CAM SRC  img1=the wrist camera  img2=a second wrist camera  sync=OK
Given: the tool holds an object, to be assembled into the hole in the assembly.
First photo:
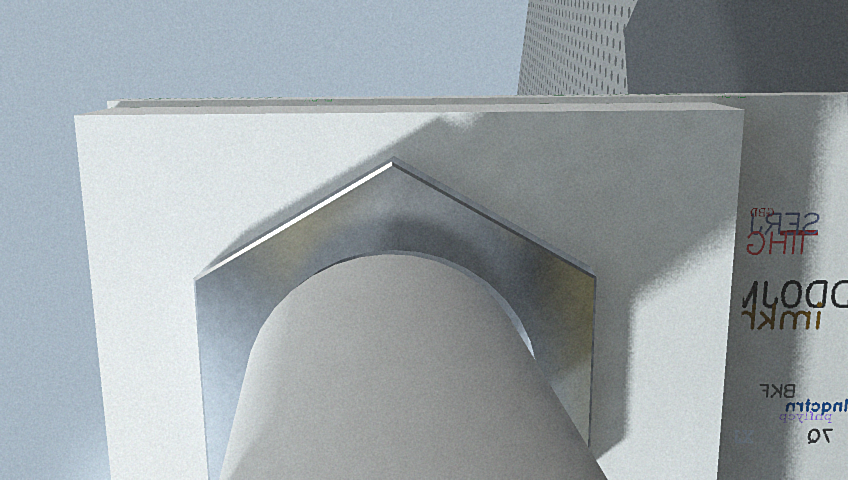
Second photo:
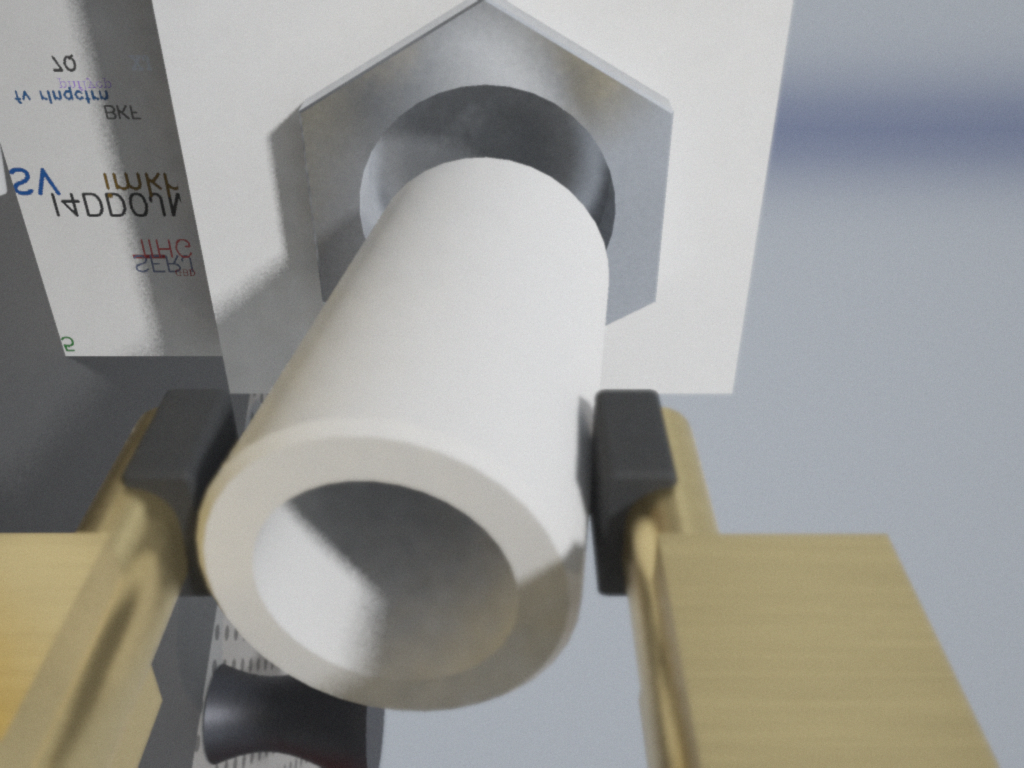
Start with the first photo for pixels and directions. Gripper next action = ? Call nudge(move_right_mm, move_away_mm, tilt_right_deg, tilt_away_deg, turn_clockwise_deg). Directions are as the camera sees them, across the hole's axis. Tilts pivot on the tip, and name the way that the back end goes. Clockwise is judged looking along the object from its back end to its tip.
nudge(1.0, 4.6, -7, 0, 0)
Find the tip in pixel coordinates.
(388, 390)
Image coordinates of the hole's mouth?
(395, 387)
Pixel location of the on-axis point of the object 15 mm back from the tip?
(397, 447)
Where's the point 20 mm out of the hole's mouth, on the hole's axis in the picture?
(387, 453)
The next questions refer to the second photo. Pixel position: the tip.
(488, 274)
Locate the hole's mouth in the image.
(487, 213)
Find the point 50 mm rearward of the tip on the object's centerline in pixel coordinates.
(420, 477)
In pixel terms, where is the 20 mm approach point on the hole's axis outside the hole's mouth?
(484, 270)
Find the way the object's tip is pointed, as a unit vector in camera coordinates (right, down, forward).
[0.12, -0.53, 0.84]
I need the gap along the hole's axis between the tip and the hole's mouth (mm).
12.0 mm
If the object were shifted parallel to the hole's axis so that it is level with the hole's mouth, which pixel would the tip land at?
(489, 240)
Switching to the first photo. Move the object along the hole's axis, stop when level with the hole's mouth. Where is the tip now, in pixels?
(393, 356)
